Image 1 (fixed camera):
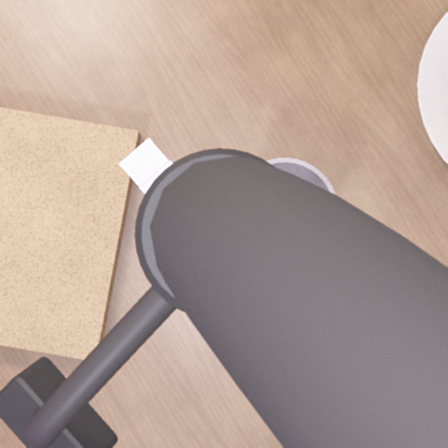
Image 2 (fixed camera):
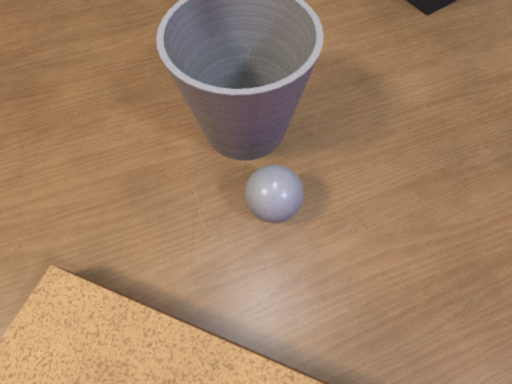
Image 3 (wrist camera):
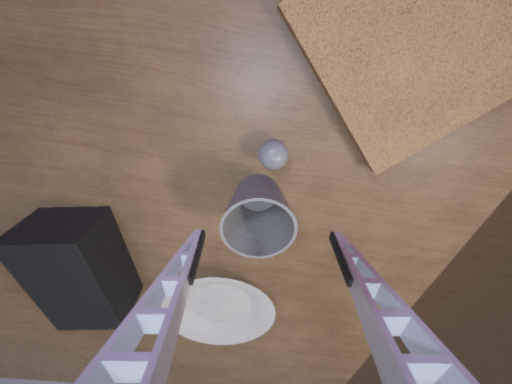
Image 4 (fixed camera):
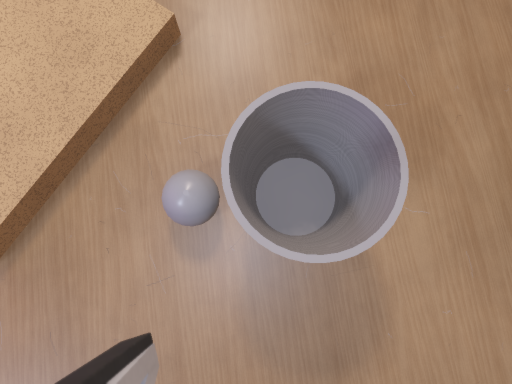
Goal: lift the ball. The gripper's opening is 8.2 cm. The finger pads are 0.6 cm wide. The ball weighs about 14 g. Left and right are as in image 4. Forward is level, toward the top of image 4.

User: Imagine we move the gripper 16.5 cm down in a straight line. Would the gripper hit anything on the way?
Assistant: Yes
